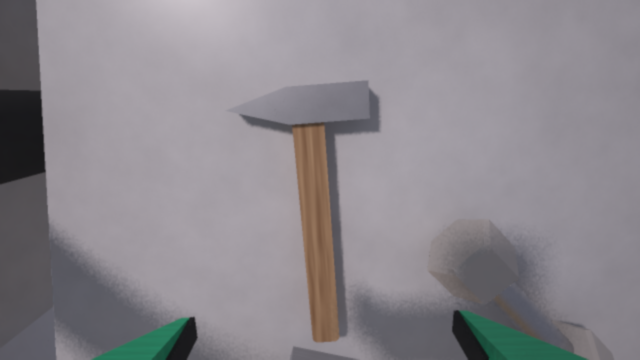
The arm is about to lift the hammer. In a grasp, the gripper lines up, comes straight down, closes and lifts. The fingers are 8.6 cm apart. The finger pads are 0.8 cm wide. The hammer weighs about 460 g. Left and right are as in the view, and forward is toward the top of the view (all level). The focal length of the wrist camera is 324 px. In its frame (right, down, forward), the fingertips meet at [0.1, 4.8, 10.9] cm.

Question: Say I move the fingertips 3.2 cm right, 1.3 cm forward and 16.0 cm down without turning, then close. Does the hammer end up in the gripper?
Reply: No.

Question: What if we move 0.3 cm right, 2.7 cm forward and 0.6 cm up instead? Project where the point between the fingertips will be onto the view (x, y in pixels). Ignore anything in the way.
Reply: [334, 259]

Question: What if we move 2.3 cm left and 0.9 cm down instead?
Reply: [261, 307]

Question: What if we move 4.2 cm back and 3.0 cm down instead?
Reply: [323, 357]

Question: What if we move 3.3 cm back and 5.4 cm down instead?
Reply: [322, 308]
